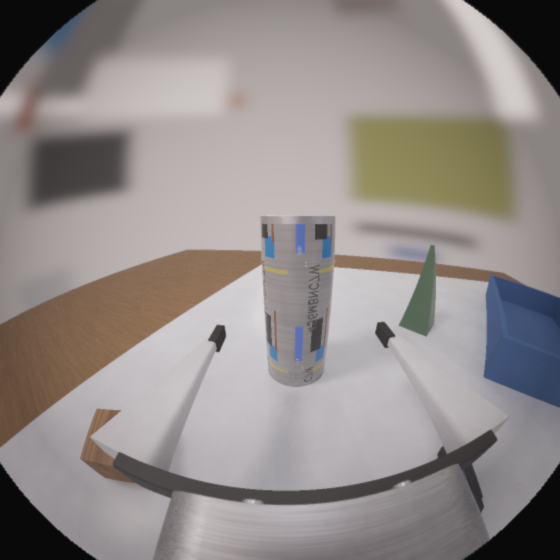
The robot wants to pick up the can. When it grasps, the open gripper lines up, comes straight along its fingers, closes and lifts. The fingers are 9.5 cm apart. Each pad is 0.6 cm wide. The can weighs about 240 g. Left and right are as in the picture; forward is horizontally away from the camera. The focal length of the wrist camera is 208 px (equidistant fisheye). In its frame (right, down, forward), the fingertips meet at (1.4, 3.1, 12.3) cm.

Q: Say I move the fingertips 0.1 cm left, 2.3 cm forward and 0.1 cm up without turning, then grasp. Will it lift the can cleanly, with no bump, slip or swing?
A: No

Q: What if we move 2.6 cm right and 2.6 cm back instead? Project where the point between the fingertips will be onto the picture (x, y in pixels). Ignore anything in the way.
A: (357, 355)

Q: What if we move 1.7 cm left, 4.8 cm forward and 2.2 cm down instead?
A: (276, 324)

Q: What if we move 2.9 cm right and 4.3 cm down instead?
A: (339, 378)

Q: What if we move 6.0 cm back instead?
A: (317, 413)
